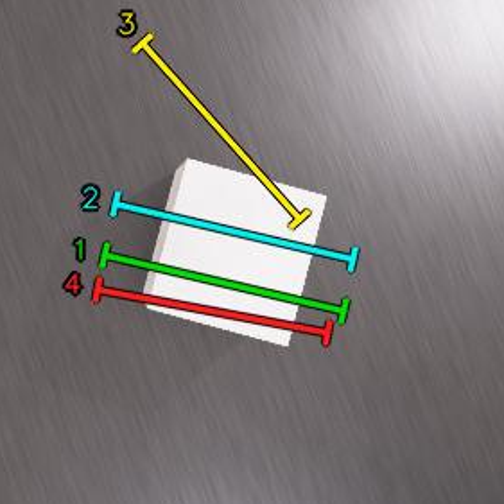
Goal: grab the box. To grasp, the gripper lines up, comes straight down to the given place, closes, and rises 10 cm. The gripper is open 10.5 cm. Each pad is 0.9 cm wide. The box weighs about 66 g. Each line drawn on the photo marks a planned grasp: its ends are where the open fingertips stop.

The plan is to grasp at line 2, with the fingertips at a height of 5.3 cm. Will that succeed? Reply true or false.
true
